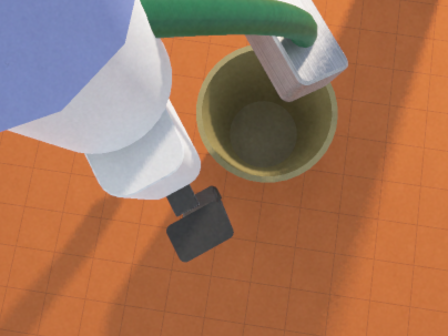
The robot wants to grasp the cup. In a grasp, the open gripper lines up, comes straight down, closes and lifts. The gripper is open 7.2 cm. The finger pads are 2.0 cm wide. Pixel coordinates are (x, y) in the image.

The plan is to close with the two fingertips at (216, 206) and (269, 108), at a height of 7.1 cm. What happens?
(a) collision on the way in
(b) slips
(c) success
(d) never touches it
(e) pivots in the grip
c
